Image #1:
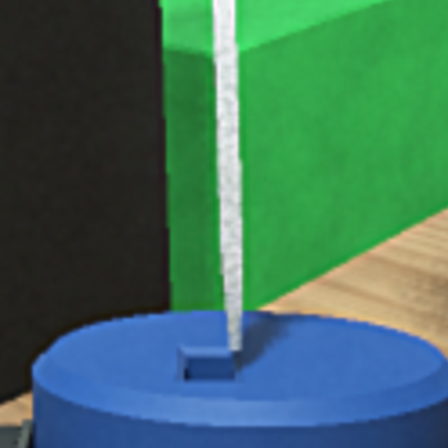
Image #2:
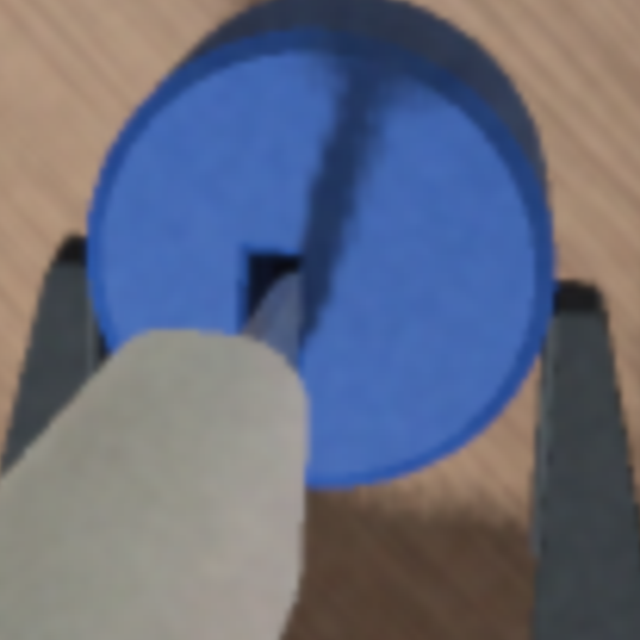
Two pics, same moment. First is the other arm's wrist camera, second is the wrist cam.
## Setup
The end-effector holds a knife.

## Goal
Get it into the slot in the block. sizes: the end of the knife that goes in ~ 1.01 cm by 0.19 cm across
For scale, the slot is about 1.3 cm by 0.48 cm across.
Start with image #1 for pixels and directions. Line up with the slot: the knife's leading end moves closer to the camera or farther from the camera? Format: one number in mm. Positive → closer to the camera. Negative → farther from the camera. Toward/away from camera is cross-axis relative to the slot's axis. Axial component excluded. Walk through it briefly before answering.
Image #1: tip at [234, 342], slot at [209, 363]
Image #2: tip at [294, 321], slot at [270, 323]
Let g be the gap along the axis, d the offset away from image #1's camera, and s the offset to the right in image #1
s ≈ 2.4 mm
In image #1 it looks 2.1 mm out along the axis: 0.97 g + 0.24 d = 2.1
In image #2 it looks -1.0 mm out along the axis: 0.3 g - 0.91 d - 0.27 s = -1.0
Solving: g = 1.9 mm, d = 1.0 mm
So: 1.0

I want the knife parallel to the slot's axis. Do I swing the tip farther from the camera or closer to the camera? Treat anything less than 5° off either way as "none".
none

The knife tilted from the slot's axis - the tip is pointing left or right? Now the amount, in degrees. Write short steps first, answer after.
Tip at [234, 342]
30 mm back along its center line: [224, 32]
If it were straight, that would be at [238, 32]
The difference has a component of 14.0 px left
At about 10.55 px/mm, that's 14.0 / 10.55 = 1.3 mm
Its back end leans asin(1.3 / 30) = 2° that way, so its tip points right
So: Right, 2°

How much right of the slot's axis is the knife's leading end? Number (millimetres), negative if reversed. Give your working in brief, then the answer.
Tip at [234, 342], slot at [209, 363]
Gap along the axis ≈ 1.9 mm
Pushed straight in, it lands at [233, 360]
Its miss has a component of 24.4 px right
Scale that way ≈ 10.23 px/mm
Offset = 24.4 / 10.23 = 2.4 mm
So: 2.4

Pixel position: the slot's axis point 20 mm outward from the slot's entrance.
[211, 158]

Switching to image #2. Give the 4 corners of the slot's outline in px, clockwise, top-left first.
[247, 252], [299, 256], [292, 395], [241, 389]

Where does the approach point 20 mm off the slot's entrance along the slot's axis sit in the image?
[244, 392]

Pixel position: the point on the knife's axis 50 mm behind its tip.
[193, 492]

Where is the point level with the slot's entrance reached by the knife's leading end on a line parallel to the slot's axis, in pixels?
[296, 315]

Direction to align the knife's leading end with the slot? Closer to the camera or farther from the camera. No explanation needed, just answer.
Farther

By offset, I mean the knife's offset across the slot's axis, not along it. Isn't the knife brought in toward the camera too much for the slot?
Yes
